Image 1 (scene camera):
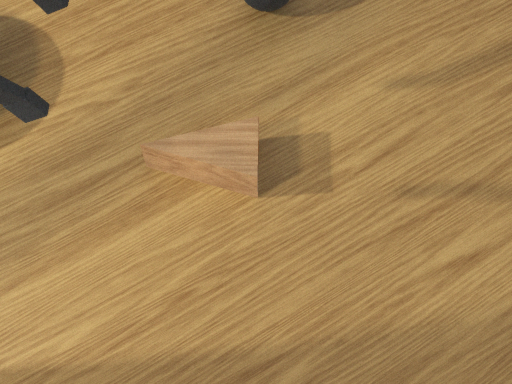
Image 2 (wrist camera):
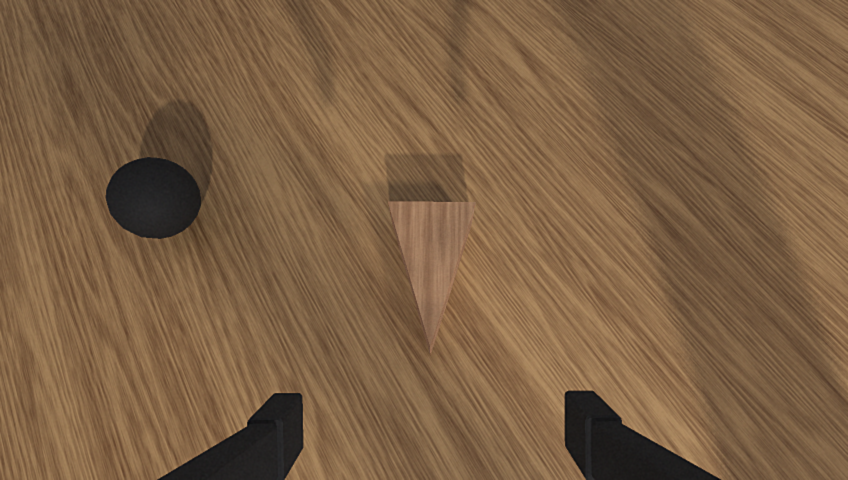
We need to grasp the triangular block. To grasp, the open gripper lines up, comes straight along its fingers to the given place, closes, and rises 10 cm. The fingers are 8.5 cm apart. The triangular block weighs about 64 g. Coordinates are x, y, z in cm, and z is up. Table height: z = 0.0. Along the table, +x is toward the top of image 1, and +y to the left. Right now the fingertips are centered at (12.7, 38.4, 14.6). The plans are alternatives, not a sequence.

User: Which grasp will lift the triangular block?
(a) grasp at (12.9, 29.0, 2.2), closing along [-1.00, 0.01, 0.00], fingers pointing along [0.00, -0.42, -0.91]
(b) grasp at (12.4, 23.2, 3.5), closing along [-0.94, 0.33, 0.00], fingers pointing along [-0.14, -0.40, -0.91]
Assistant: (a)
